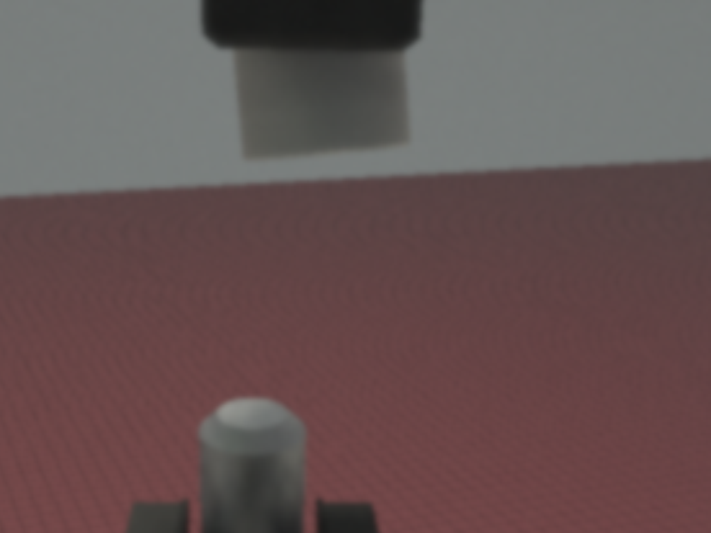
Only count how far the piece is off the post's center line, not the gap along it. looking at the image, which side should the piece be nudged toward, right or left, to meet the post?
left
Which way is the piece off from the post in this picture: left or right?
right
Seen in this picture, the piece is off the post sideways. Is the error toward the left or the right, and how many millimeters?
Toward the right, 6 mm
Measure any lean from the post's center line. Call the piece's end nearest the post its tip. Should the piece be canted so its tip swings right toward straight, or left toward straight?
Left
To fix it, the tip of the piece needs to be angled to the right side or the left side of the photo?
It needs to be angled to the left side.
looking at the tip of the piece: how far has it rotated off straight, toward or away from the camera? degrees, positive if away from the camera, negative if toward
-12°
